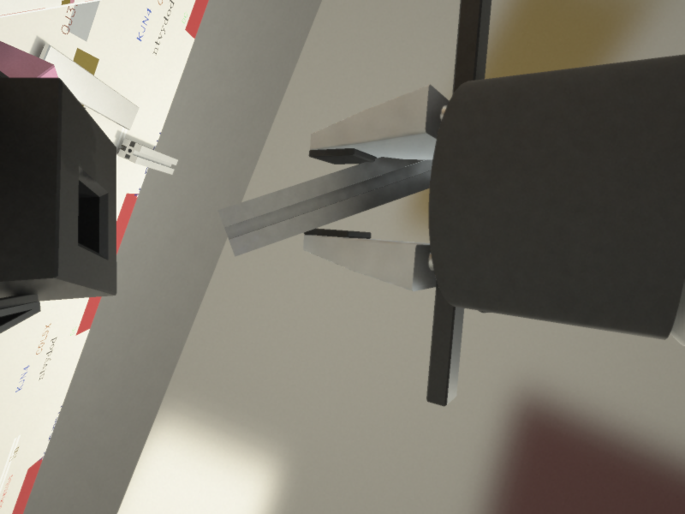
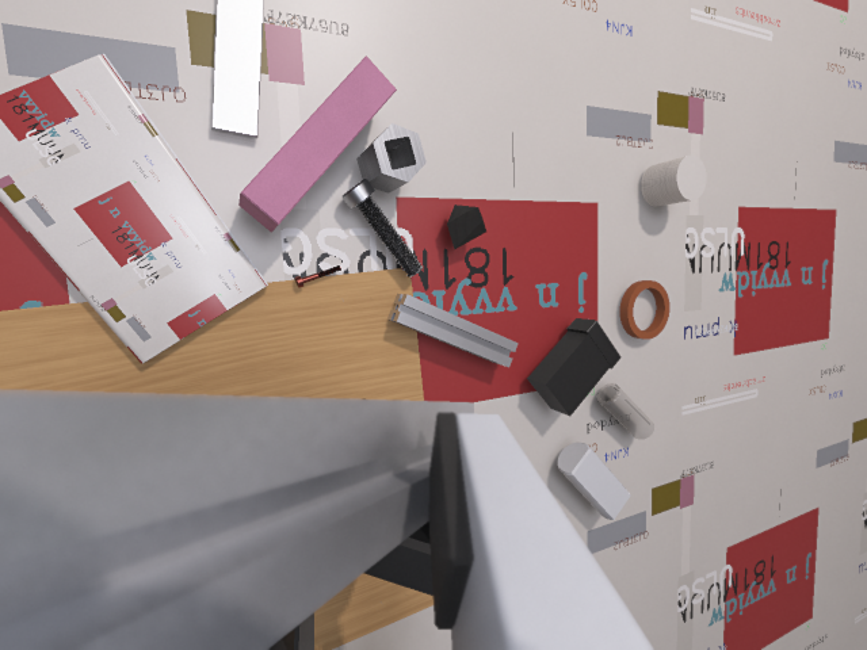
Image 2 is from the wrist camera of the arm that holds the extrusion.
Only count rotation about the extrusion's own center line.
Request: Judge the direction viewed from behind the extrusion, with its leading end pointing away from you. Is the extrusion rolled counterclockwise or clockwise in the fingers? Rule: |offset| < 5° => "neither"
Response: neither

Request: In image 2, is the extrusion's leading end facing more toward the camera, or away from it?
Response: Away
